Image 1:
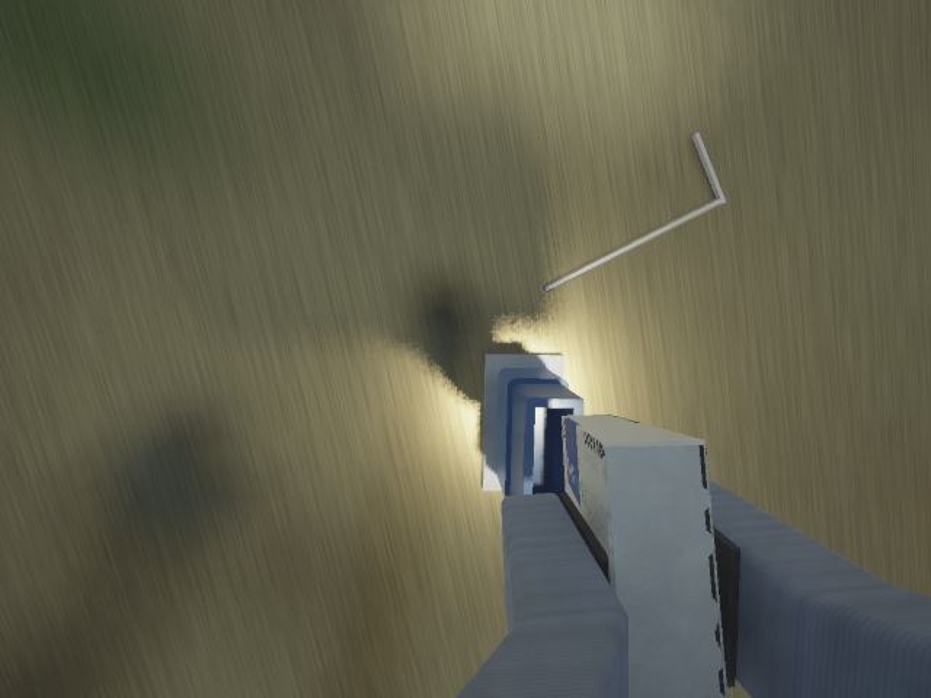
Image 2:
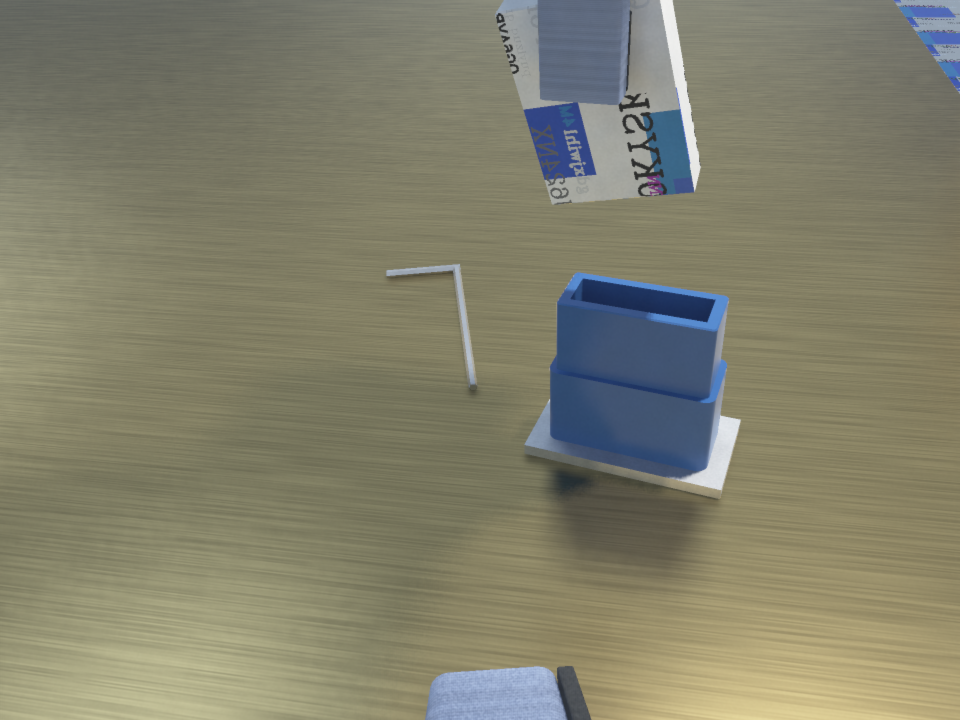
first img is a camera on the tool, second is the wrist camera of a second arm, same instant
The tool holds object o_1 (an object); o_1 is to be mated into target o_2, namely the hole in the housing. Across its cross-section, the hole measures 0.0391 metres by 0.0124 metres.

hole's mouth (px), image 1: (552, 467)
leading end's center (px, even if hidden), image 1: (590, 495)
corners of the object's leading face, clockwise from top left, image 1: (562, 417), (608, 416), (618, 576), (572, 575)
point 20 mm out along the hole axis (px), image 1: (571, 495)
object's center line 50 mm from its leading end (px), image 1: (655, 596)
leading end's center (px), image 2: (625, 187)
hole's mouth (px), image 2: (642, 299)
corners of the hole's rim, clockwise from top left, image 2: (582, 278), (715, 299), (707, 322), (570, 299)
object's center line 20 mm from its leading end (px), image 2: (609, 120)
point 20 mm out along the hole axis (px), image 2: (646, 236)
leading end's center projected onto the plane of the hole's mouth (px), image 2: (619, 295)
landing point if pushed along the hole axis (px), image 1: (553, 447)
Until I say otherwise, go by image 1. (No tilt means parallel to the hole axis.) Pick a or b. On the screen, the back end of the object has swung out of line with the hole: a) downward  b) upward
b
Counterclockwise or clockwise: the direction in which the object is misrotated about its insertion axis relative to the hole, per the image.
counterclockwise
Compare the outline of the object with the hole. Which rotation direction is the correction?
Clockwise
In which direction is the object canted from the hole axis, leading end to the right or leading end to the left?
right
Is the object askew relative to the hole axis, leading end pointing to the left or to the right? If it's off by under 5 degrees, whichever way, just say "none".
right
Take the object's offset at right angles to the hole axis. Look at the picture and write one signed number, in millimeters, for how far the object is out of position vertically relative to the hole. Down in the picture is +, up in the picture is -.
-6.6 mm
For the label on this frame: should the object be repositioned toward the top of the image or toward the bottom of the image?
Bottom
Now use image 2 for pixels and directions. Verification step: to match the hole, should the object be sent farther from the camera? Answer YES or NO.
NO
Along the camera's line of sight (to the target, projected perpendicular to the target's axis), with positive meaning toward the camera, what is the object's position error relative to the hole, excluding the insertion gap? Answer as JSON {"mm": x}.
{"mm": -1.5}
